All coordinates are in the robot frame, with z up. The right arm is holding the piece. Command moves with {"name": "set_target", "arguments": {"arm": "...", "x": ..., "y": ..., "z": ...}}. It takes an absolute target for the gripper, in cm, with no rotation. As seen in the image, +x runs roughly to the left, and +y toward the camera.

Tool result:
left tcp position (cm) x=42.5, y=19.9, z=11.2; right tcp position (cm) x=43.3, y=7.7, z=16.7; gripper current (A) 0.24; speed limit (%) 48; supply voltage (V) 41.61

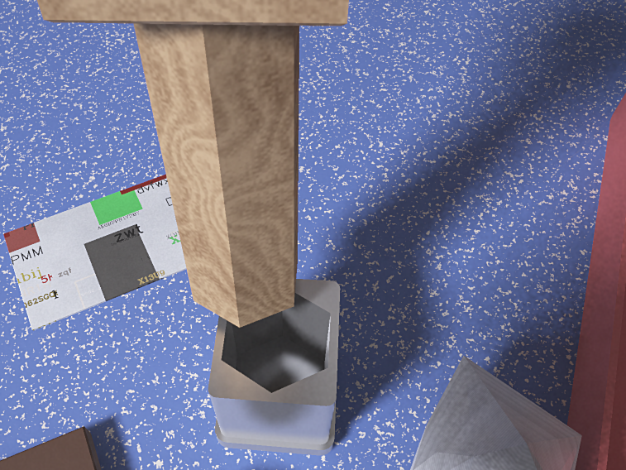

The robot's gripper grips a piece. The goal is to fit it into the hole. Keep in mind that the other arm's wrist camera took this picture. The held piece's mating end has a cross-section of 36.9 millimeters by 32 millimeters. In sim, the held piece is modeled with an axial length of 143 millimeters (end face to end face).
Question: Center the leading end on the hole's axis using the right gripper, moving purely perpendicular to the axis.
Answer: {"name": "set_target", "arguments": {"arm": "right", "x": 42.2, "y": 9.4, "z": 16.7}}
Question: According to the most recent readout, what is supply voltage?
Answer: 41.61 V
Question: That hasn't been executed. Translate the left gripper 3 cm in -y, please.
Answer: {"name": "set_target", "arguments": {"arm": "left", "x": 42.5, "y": 16.9, "z": 11.2}}
